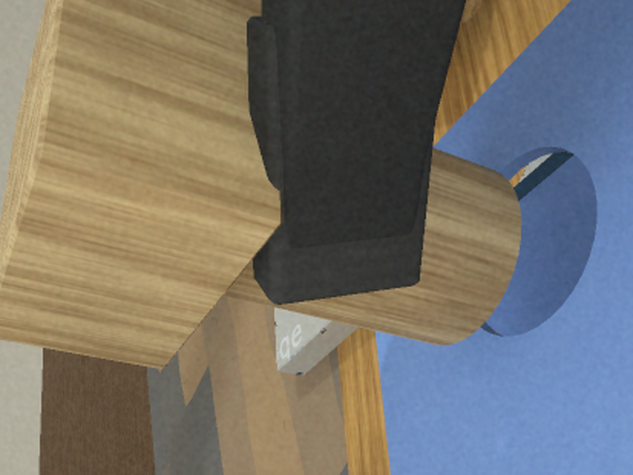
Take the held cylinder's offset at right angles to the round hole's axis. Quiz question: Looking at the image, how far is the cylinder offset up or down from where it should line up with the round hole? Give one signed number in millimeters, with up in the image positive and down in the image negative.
-5.0 mm
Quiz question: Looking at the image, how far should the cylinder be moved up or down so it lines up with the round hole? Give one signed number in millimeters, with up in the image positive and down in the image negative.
+5.0 mm
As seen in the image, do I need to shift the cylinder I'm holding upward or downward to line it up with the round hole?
upward
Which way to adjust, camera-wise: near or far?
Near.
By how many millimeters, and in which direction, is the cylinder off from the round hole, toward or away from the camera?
5.8 mm away from the camera
